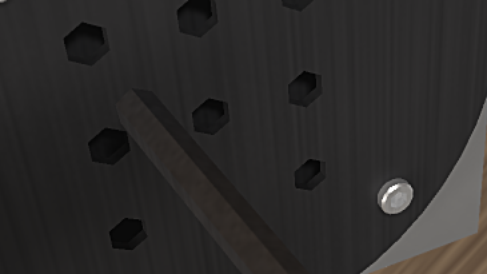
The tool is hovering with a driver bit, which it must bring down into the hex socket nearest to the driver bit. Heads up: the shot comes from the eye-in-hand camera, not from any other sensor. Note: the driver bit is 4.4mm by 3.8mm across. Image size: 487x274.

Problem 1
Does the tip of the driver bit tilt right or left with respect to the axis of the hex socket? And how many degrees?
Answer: left, 3°

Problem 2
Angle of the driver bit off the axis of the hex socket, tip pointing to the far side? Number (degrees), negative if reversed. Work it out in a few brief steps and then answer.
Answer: Tip at (135, 105)
20 mm back along its center line: (226, 215)
If it were straight, that would be at (219, 222)
The difference has a component of 1.5 px to the near side
At about 8.49 px/mm, that's 1.5 / 8.49 = 0.2 mm
Its rear end leans asin(0.2 / 20) = 1° that way, so its tip points to the far side
Answer: 1

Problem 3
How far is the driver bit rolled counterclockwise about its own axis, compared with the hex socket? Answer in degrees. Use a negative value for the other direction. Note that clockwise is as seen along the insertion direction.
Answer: 4
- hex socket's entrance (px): (87, 44)
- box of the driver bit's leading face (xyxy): [115, 87, 155, 124]
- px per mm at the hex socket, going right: 9.6
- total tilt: 3°
